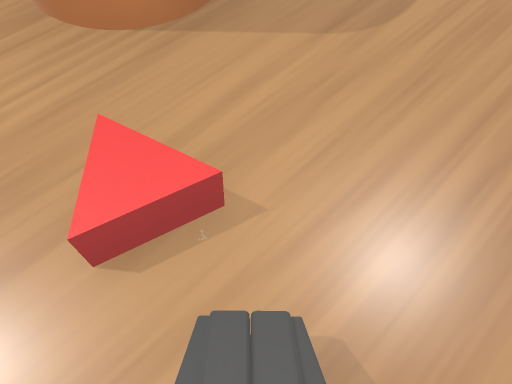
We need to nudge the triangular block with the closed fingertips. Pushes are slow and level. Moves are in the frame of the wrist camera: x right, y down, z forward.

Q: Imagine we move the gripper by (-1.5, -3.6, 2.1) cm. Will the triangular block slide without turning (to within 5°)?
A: No
